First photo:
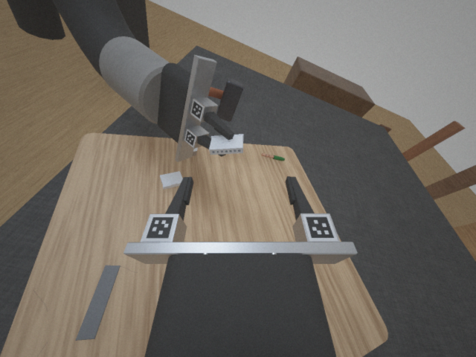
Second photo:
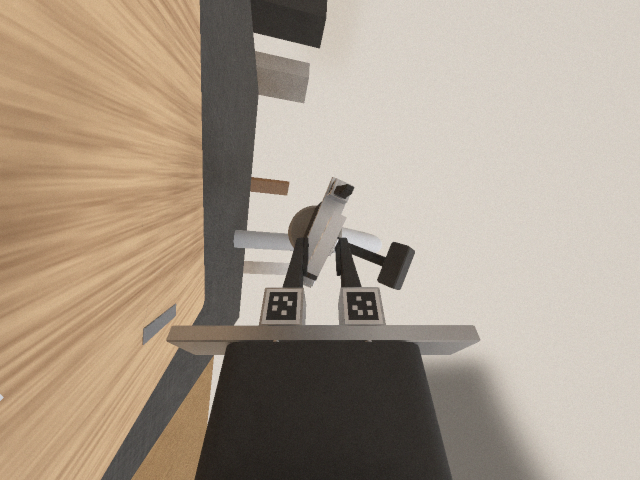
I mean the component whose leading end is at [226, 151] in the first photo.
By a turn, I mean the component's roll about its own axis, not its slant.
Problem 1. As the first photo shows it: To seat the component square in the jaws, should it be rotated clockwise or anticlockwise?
Clockwise

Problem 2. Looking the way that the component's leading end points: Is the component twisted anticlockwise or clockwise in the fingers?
Clockwise

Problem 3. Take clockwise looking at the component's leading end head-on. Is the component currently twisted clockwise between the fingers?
No

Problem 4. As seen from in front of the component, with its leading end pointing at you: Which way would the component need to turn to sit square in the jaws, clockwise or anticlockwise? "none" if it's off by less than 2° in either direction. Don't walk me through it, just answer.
Clockwise

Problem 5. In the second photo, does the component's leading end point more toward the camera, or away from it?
Away
